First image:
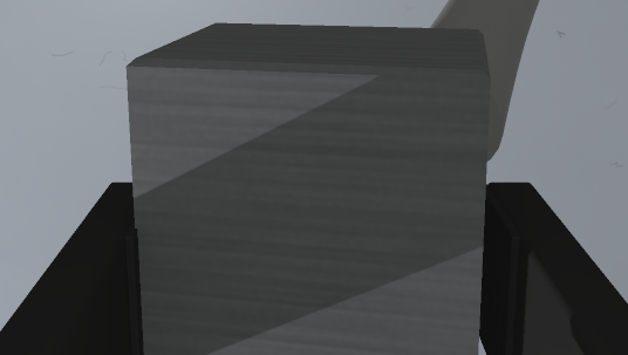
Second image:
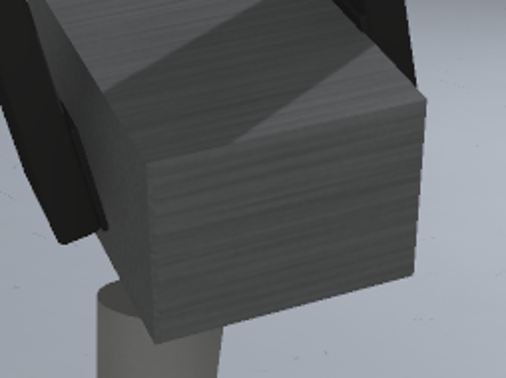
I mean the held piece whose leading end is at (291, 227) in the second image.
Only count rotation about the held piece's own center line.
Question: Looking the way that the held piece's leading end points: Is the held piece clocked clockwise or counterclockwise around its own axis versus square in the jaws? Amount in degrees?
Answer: counterclockwise, 11 degrees

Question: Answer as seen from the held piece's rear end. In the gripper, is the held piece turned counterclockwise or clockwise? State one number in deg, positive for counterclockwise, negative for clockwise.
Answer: 11

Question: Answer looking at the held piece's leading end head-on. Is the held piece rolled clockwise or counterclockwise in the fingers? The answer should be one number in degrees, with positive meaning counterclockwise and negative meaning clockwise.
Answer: -11
